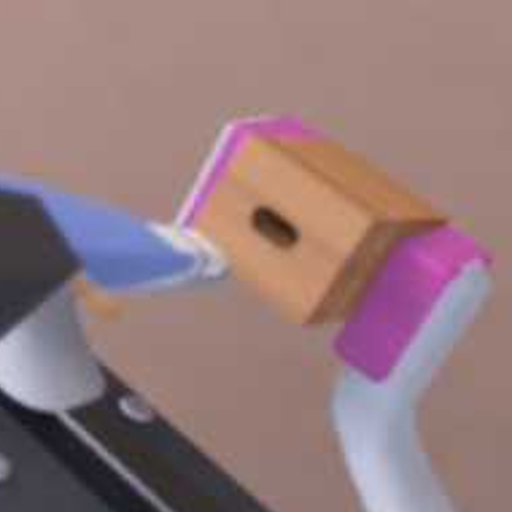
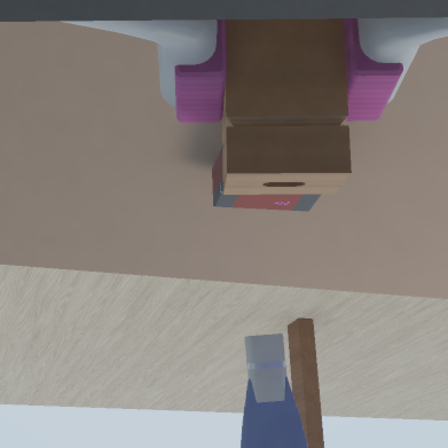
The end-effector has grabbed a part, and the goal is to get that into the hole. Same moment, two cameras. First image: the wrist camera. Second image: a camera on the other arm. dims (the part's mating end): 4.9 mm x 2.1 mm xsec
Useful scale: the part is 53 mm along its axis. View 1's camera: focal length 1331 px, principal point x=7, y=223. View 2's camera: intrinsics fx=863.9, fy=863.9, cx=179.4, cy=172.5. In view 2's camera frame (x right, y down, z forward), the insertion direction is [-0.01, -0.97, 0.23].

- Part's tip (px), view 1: x=204, y=252
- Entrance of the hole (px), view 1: x=274, y=227
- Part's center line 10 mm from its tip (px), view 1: x=142, y=245
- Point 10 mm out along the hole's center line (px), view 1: x=227, y=229
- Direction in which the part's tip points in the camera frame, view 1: [0.61, 0.07, 0.79]
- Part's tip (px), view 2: x=263, y=334
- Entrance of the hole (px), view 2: x=283, y=184
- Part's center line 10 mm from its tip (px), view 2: x=271, y=416
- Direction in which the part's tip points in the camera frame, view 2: [-0.07, -0.98, 0.18]
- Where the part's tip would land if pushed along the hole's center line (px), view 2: x=259, y=184
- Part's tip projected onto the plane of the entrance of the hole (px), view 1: x=299, y=247
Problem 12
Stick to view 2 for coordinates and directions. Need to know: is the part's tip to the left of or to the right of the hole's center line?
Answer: Left
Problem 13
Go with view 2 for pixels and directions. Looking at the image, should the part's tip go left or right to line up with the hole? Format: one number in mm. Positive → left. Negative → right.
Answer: -3.2
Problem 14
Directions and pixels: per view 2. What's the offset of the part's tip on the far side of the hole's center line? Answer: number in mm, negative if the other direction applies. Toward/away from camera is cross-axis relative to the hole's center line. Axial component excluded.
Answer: -0.4
